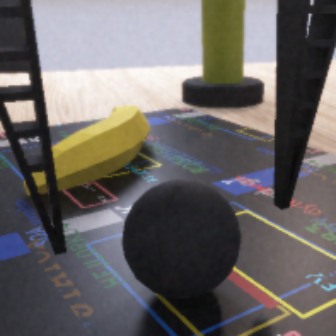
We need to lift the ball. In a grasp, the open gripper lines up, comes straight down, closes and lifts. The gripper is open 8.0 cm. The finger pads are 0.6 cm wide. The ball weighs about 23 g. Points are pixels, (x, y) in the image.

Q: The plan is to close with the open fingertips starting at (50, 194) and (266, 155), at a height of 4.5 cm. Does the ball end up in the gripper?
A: No.
